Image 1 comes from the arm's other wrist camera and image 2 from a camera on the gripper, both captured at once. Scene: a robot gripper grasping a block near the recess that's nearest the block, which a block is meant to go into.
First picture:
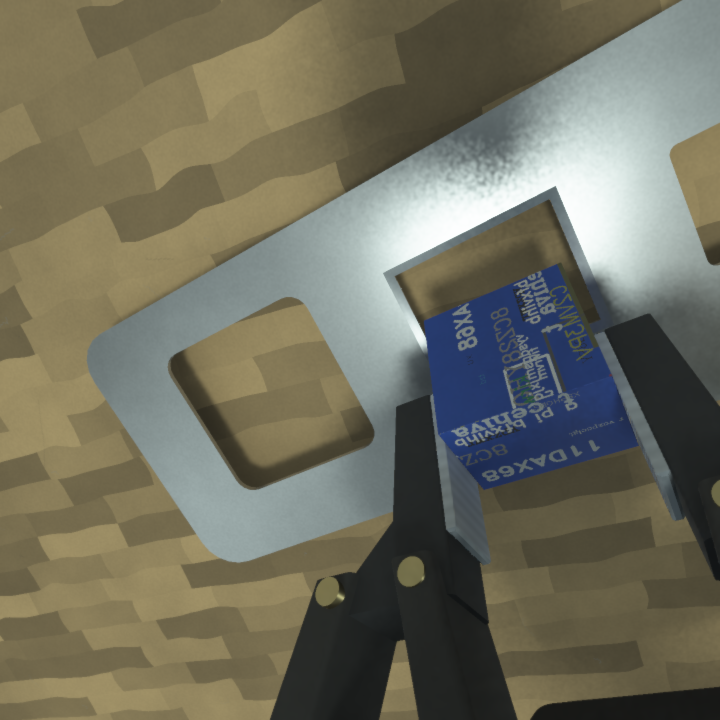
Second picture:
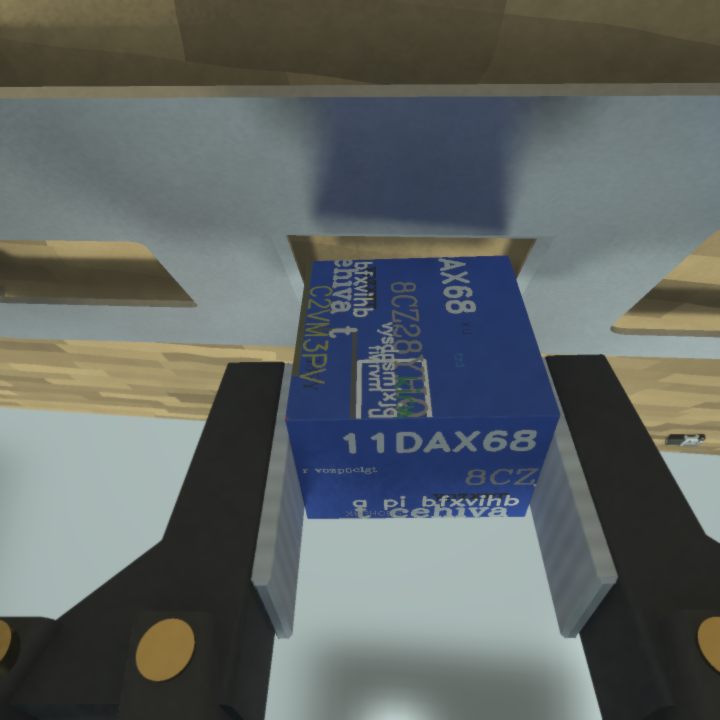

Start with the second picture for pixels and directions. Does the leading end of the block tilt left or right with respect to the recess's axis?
Left

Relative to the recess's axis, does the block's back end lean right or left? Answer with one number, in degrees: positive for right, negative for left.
+4

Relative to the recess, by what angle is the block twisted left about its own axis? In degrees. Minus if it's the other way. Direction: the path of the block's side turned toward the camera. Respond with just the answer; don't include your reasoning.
0

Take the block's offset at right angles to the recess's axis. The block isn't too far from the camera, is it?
No, it isn't.

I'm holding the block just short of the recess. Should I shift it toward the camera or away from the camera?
I should shift it away from the camera.

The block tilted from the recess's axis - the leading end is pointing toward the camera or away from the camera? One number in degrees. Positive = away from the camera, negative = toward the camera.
+28

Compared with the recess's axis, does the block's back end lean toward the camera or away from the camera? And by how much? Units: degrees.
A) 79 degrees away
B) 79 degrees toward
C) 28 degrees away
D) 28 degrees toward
D
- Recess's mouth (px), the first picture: [495, 298]
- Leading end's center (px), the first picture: [507, 326]
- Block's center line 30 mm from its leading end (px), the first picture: [539, 438]
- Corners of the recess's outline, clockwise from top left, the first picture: [394, 276], [550, 199], [601, 320], [448, 383]
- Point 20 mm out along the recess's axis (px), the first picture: [500, 321]
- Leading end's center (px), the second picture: [405, 314]
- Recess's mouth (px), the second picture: [406, 284]
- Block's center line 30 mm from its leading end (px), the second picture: [417, 471]
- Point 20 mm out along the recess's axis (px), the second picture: [403, 394]
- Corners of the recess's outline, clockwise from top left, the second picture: [285, 239], [537, 243], [498, 318], [313, 313]
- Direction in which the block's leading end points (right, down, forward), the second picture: [0.01, -0.71, 0.71]
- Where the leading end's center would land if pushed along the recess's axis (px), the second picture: [407, 271]
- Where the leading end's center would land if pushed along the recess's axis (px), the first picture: [504, 317]
